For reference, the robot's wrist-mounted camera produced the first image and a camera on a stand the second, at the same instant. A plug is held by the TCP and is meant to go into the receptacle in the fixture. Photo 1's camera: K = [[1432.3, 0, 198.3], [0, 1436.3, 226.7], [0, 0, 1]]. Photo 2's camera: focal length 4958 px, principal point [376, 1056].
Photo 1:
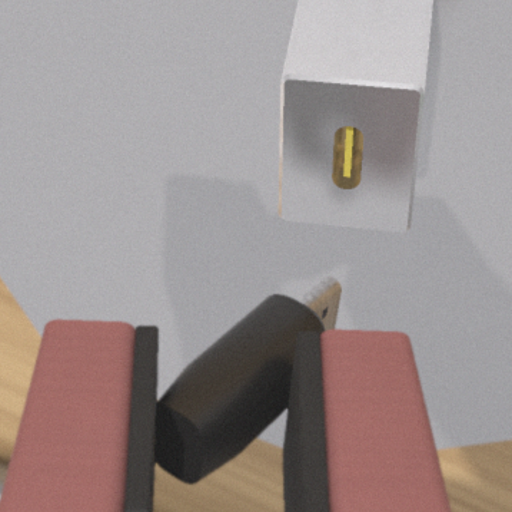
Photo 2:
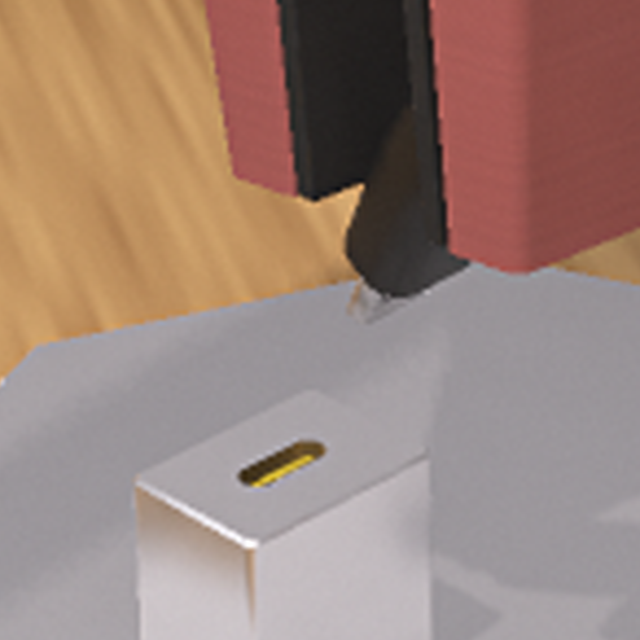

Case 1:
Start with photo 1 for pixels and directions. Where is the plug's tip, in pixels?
[329, 305]
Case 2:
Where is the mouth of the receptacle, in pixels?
[347, 158]
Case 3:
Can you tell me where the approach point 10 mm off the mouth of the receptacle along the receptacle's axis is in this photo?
[338, 219]
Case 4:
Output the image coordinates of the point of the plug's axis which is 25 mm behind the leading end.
[191, 430]
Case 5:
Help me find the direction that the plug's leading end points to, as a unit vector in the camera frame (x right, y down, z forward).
[0.61, -0.46, 0.65]
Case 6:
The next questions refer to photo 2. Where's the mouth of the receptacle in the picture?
[282, 463]
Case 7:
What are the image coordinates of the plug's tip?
[388, 299]
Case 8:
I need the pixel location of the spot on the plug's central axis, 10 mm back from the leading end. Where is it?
[416, 229]
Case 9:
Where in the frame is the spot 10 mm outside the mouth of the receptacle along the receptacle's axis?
[279, 358]
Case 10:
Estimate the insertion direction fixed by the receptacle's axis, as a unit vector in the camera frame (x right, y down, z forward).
[0.01, 0.78, 0.62]
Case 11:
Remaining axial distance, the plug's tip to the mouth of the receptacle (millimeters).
10.8 mm
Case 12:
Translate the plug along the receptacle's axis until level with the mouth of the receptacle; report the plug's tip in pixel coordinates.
[389, 411]
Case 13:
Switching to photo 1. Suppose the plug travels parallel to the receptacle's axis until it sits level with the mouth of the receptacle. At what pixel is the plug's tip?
[339, 238]
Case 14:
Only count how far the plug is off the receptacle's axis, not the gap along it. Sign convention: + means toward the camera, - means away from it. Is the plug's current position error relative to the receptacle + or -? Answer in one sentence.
The error is -.
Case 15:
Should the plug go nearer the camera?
Yes
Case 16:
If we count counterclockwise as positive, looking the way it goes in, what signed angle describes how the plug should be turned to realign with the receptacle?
4°
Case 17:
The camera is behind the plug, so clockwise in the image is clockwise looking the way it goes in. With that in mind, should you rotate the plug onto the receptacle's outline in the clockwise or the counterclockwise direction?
Rotate it in the counterclockwise direction.
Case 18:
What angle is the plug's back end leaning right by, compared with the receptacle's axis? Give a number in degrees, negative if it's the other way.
-28
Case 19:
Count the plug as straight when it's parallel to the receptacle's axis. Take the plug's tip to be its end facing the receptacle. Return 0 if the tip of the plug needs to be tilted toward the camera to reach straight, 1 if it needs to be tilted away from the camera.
0
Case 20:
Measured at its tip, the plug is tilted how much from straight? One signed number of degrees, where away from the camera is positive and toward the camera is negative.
+5°
